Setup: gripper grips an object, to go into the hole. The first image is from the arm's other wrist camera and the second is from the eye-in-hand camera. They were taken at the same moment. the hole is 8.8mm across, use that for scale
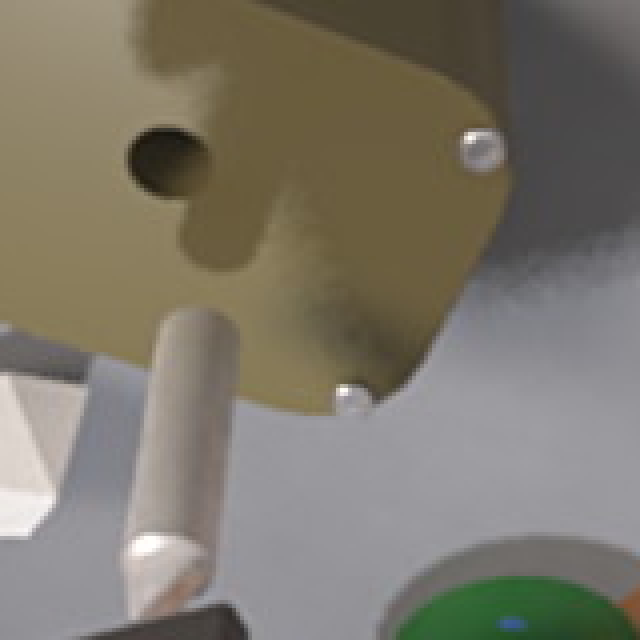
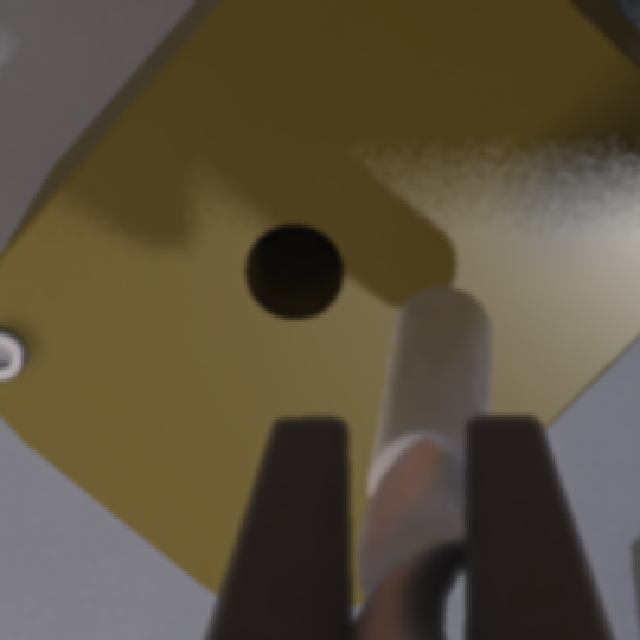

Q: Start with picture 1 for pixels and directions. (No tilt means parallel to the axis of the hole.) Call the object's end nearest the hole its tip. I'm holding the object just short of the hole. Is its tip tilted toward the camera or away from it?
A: Away from the camera.
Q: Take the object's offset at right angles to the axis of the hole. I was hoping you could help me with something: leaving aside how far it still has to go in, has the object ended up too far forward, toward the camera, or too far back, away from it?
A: back
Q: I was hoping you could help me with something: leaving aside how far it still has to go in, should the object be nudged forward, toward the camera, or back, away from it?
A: forward
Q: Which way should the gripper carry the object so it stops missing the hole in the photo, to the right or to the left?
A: It should carry it to the left.
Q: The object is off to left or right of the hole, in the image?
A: Right
